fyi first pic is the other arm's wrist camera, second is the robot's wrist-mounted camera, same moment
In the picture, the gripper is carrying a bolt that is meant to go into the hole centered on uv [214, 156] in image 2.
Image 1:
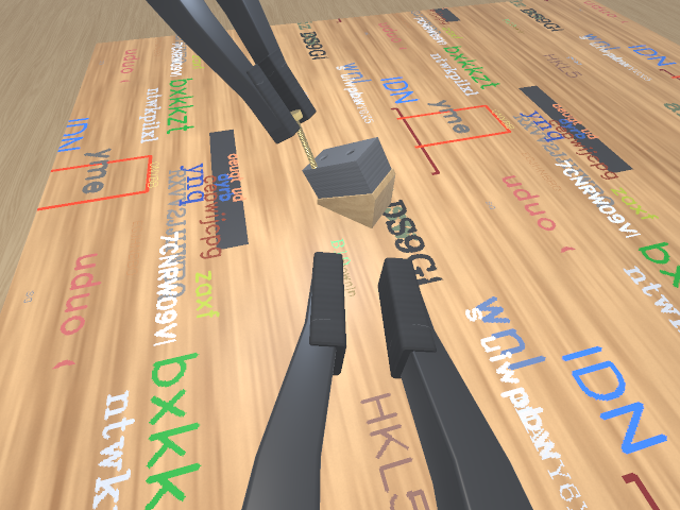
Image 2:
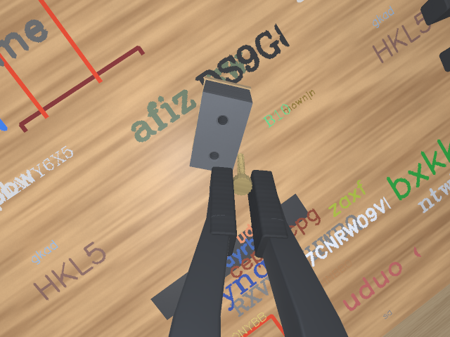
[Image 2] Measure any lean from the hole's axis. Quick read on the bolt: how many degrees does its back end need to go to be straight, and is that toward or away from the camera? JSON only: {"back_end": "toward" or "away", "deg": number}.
{"back_end": "away", "deg": 6.9}
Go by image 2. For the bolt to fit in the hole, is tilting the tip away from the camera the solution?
No
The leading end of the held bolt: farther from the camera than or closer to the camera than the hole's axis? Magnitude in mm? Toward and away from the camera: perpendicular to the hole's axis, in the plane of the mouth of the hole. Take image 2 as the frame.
closer, 1 mm
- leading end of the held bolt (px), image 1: x=314, y=167
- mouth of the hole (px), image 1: x=323, y=157
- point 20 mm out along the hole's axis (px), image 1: x=308, y=128
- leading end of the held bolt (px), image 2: x=240, y=156
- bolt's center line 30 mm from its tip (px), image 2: x=241, y=182
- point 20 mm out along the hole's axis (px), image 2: x=212, y=177
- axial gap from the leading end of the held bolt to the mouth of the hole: 1 mm
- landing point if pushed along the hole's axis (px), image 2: x=240, y=154
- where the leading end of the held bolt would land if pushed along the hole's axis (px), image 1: x=315, y=169
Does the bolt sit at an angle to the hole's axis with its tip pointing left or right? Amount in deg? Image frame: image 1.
left, 6.7 degrees
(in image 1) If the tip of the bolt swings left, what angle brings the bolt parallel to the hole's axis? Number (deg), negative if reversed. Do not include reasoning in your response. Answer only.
-6.7
